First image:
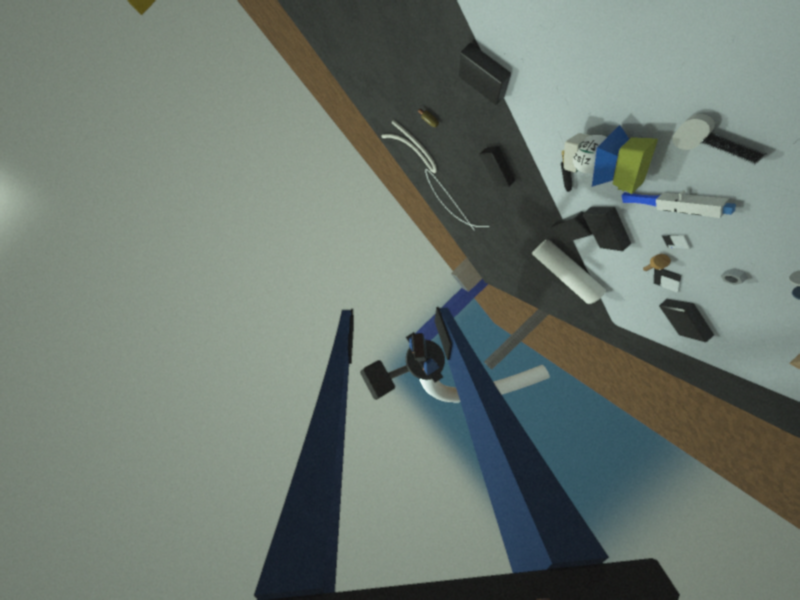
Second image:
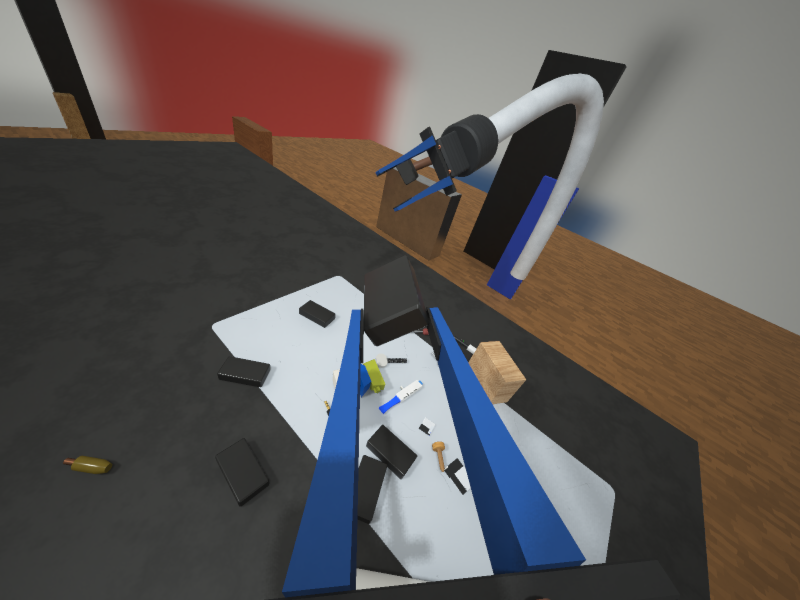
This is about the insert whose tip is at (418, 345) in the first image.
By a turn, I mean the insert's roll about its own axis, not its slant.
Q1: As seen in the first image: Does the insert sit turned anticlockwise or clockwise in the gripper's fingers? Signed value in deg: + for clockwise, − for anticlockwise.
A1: 28
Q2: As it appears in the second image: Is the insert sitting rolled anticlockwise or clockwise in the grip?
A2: Anticlockwise
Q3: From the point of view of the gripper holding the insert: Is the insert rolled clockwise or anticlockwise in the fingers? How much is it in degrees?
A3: 28 deg anticlockwise
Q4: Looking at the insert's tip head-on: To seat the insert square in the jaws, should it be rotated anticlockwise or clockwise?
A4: Anticlockwise
